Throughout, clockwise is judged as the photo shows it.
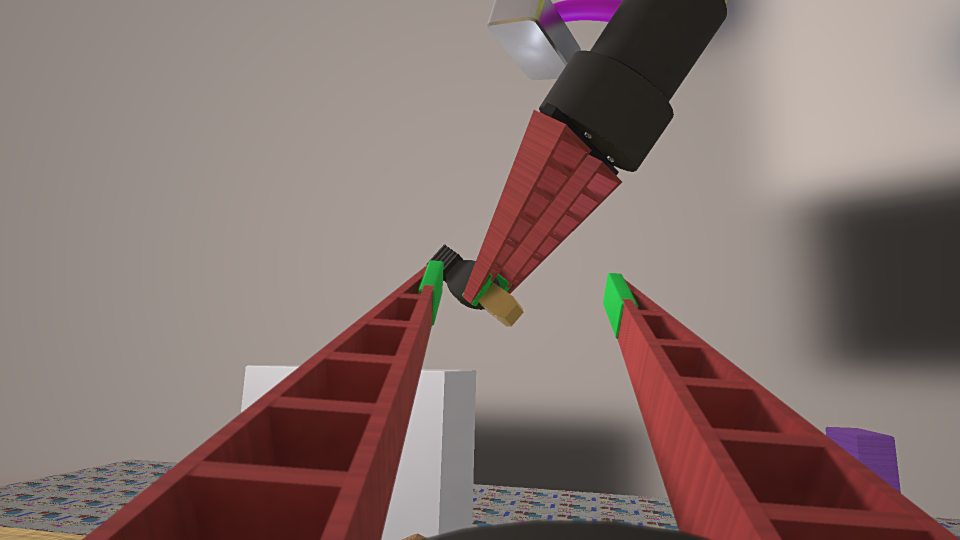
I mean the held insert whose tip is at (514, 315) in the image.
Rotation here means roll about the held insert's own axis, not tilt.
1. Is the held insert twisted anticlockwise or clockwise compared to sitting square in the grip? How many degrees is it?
17 degrees clockwise

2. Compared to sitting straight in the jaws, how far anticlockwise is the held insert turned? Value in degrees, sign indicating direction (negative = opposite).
-17
